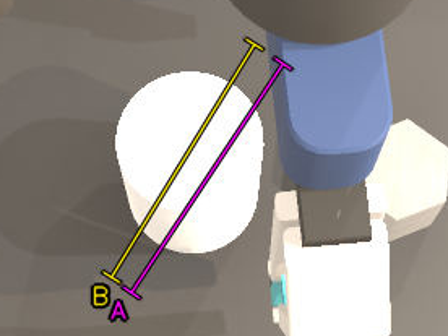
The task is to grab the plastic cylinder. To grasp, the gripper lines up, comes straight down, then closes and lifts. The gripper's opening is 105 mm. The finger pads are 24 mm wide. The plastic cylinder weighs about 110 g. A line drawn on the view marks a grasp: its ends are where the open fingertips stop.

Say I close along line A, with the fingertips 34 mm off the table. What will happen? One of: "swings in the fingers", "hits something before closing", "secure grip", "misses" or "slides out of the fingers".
secure grip
